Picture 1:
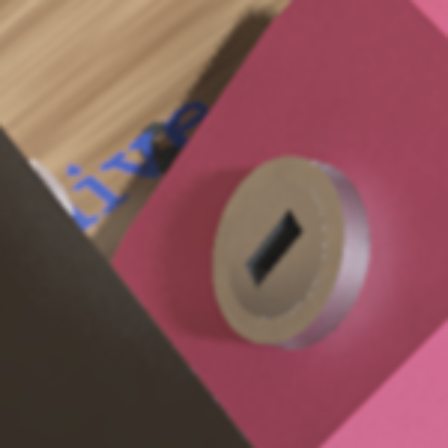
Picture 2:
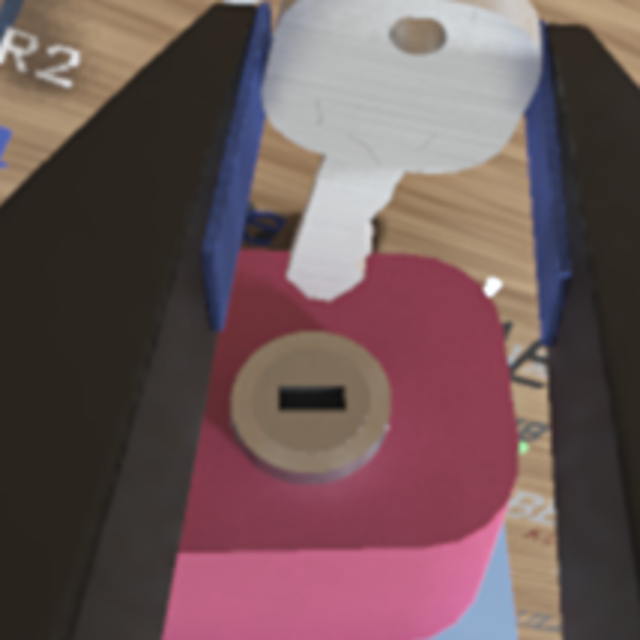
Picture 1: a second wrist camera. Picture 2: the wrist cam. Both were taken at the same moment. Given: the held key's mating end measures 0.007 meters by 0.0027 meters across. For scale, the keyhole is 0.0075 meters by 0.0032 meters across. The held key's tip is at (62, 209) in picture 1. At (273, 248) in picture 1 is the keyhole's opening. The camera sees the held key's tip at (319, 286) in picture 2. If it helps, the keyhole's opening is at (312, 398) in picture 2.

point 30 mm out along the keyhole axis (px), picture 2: (326, 219)
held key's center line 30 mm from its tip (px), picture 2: (393, 87)
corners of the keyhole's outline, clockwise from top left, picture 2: (278, 385), (346, 385), (346, 411), (277, 411)
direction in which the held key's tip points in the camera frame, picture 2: [-0.27, 0.64, 0.72]
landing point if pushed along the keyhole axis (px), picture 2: (309, 410)
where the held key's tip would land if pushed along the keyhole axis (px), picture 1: (278, 262)

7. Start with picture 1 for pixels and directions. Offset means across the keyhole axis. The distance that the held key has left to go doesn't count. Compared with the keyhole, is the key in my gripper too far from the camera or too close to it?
It's too close to the camera.

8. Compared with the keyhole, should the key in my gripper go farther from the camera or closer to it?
It should go farther from the camera.

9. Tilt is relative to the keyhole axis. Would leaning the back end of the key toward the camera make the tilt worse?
Yes

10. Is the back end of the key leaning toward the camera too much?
Yes

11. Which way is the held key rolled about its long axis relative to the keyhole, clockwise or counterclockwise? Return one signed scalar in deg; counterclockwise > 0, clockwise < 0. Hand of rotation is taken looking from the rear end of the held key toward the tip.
-4.9

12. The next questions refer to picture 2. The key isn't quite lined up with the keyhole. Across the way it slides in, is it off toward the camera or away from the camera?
toward

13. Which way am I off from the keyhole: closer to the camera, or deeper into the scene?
Closer to the camera.
